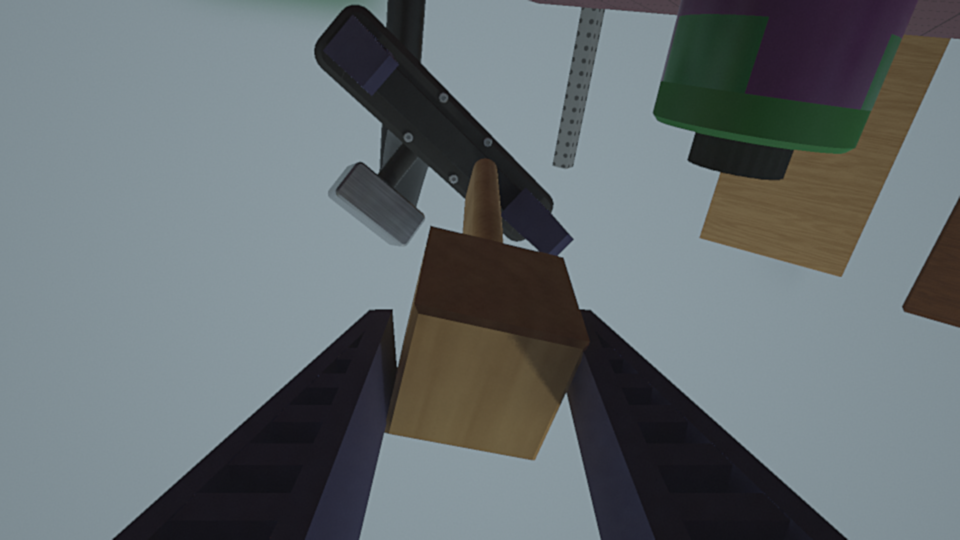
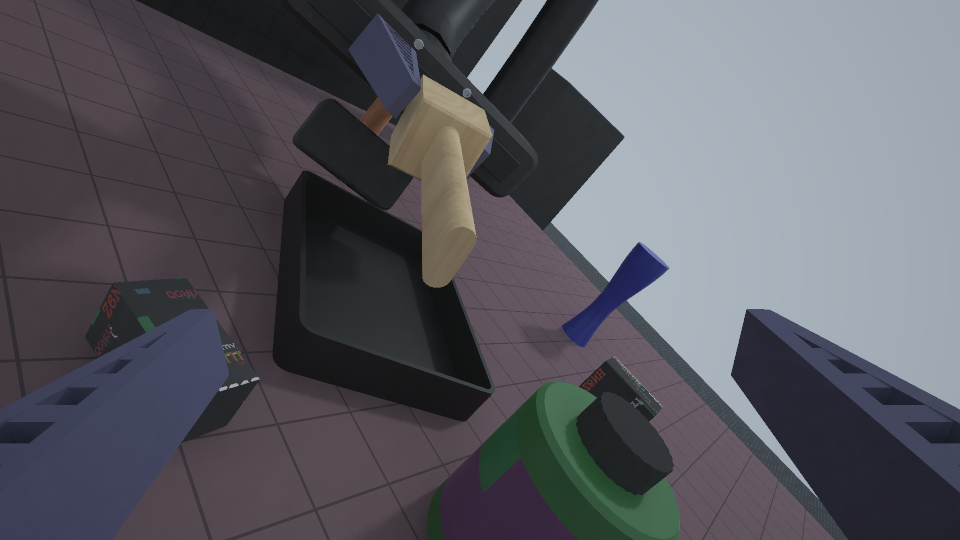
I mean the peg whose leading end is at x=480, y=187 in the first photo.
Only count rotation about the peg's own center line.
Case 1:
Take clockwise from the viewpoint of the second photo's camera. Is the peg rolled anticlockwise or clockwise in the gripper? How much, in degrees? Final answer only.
anticlockwise, 15°

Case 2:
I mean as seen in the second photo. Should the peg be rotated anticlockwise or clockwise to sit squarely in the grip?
clockwise

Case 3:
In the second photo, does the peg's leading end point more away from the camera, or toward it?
toward
